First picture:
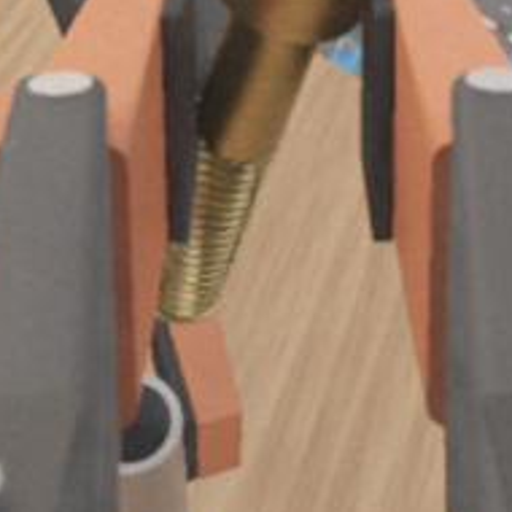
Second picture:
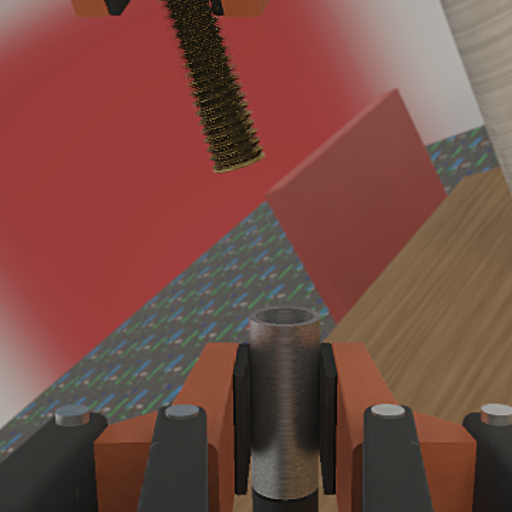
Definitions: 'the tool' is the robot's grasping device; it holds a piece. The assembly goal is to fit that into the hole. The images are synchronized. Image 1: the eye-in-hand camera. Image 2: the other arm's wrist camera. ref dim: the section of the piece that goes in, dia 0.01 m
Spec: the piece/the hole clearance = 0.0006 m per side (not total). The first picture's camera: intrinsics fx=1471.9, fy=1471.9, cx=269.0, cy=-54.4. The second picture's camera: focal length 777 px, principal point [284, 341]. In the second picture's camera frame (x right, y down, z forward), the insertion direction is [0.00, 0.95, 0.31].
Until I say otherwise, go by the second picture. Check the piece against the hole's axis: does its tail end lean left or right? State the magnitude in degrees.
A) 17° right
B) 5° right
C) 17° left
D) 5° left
C
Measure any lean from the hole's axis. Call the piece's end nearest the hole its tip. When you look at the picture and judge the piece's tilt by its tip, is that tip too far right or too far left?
The tip is too far right.
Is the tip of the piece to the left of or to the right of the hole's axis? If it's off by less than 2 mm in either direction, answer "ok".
Left
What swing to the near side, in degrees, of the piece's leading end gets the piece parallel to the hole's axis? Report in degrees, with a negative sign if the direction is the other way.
+5
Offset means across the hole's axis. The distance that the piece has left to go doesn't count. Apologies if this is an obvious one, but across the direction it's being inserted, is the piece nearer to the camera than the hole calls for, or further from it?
nearer
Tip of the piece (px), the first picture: [177, 291]
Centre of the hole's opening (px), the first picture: [129, 421]
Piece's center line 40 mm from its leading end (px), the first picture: [263, 57]
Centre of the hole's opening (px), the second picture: [284, 315]
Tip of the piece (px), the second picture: [239, 164]
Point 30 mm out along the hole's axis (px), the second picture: [284, 156]
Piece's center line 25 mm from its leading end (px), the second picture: [193, 19]
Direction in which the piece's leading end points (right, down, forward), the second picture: [0.28, 0.88, 0.38]
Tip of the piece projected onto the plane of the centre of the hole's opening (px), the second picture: [242, 318]
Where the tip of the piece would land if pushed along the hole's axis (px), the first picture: [184, 391]
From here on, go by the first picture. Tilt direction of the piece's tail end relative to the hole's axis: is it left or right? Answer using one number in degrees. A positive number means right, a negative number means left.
+15
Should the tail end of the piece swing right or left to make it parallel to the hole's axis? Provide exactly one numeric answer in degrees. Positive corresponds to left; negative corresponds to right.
+15
